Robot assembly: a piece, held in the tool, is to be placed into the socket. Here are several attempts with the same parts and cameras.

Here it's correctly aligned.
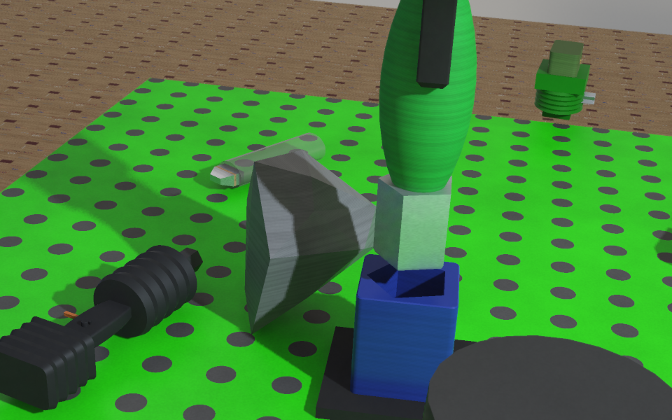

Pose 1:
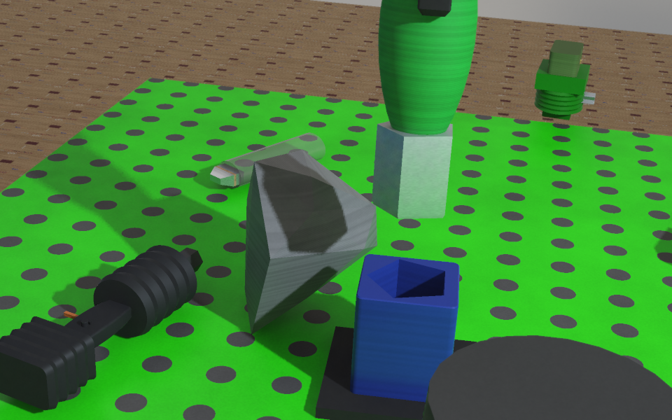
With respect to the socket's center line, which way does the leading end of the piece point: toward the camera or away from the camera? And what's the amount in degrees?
Toward, 5 degrees
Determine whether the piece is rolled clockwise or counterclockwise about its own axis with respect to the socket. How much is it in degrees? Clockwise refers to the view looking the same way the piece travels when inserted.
Counterclockwise, 1 degree
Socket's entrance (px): (409, 279)

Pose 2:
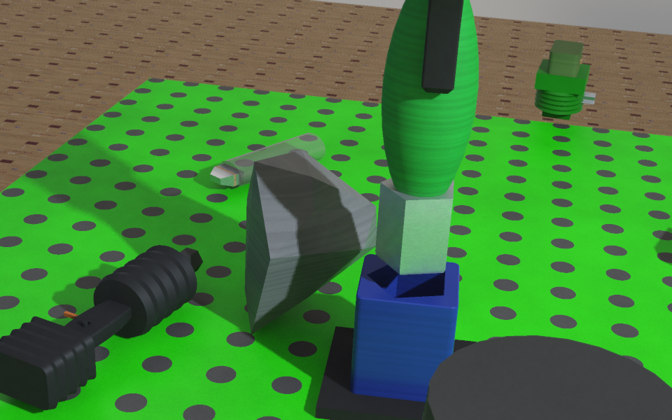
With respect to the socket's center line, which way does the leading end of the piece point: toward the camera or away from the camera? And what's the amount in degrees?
0 degrees
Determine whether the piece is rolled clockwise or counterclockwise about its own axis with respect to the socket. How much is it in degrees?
0 degrees
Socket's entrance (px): (409, 279)

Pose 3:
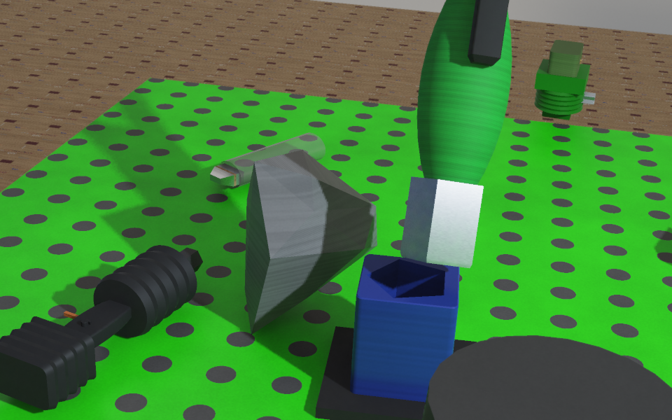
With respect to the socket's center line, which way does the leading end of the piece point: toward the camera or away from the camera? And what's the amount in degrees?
Toward, 24 degrees
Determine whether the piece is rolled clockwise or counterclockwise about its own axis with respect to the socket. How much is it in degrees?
Clockwise, 1 degree
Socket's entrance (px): (409, 279)

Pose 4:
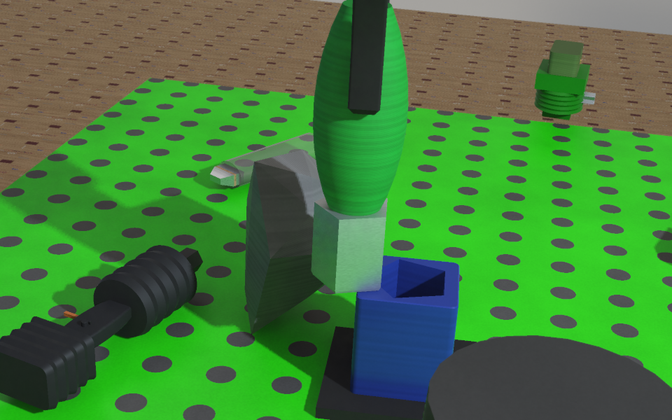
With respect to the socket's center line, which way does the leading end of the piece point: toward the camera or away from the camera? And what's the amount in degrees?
Toward, 1 degree
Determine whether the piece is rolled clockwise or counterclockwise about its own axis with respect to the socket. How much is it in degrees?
Counterclockwise, 3 degrees
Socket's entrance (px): (409, 279)

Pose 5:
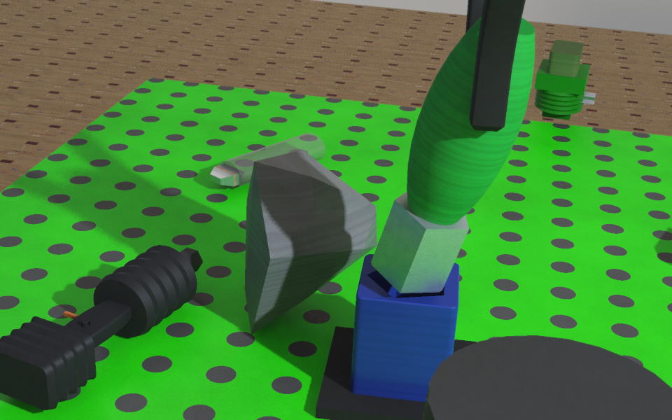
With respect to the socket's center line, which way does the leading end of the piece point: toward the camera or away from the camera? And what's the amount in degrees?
Away, 8 degrees
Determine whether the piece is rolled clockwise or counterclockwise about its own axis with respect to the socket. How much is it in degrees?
Counterclockwise, 11 degrees
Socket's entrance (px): (409, 279)

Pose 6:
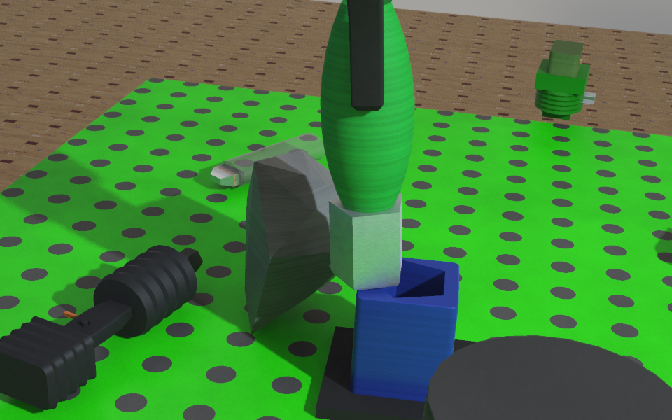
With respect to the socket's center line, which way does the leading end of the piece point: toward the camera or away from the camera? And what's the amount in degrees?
0 degrees
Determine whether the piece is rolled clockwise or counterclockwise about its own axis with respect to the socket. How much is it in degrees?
Counterclockwise, 1 degree
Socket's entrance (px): (409, 279)

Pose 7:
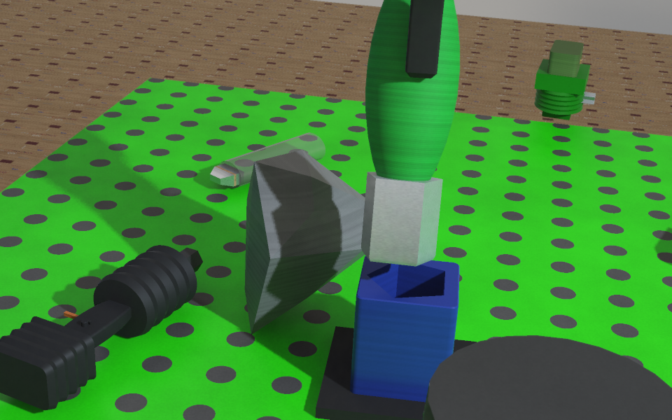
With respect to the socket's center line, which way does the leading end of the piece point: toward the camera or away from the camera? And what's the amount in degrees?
Toward, 16 degrees
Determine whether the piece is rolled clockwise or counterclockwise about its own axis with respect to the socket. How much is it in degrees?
Clockwise, 21 degrees
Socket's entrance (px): (409, 279)
